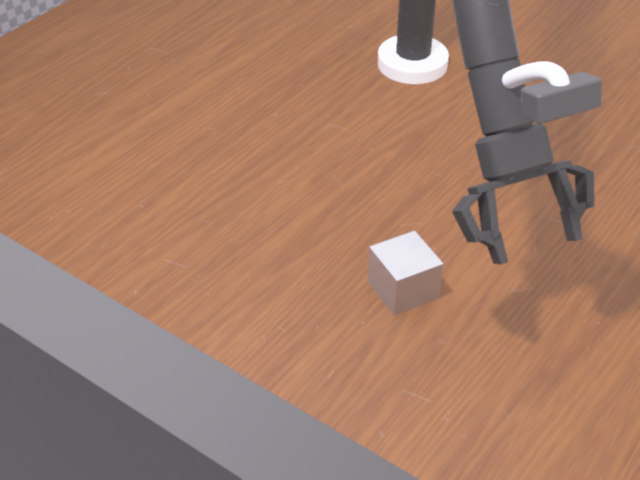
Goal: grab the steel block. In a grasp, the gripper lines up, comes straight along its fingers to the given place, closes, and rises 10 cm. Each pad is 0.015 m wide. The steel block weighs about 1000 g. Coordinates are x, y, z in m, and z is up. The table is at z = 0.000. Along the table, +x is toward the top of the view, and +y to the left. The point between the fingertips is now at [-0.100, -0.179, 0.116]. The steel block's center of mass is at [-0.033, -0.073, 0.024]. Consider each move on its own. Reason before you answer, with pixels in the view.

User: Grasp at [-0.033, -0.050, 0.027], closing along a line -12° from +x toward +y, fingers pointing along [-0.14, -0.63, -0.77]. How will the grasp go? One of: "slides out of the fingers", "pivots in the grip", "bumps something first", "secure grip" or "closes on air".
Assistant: Open fingertips: [374, 295] and [386, 247]
Their height above the table: 0.027 m
Way in: clear.
The fingers overlap it by 0.024 m from their tips.
They meet a corner or a slope.
That's too steep for friction to hold.
Answer: slides out of the fingers

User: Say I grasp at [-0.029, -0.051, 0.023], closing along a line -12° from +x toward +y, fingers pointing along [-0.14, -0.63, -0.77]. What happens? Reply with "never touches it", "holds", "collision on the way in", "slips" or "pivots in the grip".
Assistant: Open fingertips: [375, 295] and [387, 247]
Their height above the table: 0.023 m
Way in: clear.
The fingers overlap it by 0.027 m from their tips.
They meet a corner or a slope.
That's too steep for friction to hold.
Answer: slips
